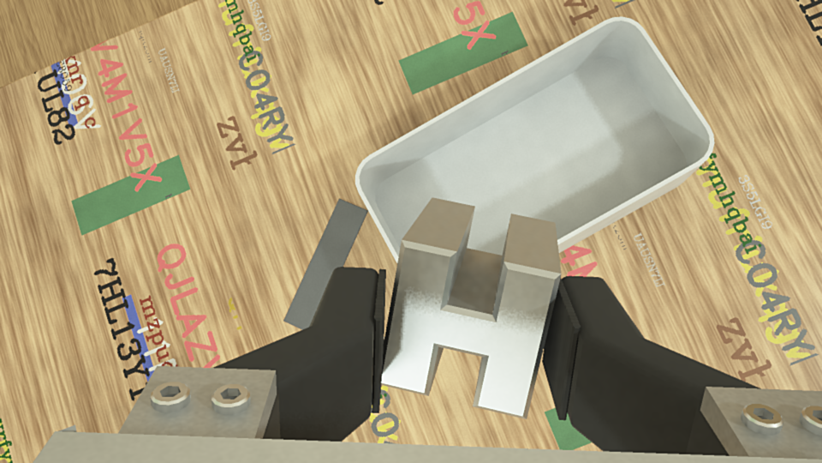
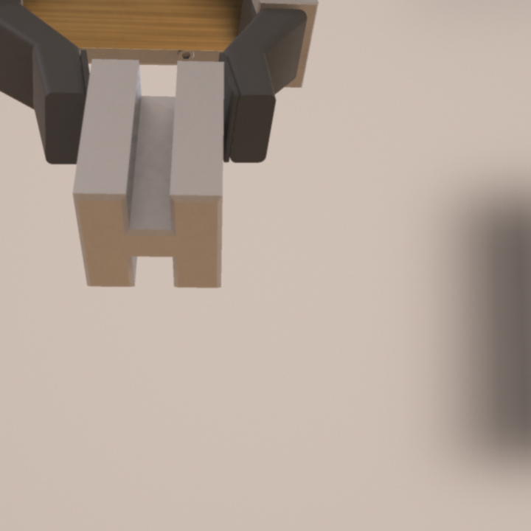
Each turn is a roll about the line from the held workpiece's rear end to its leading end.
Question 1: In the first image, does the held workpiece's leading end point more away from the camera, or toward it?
Away

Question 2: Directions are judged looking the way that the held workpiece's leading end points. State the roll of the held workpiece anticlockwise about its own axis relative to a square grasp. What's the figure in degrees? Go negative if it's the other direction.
-7

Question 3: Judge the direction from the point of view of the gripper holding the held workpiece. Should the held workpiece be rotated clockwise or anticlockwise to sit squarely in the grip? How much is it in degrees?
Anticlockwise, 7 degrees
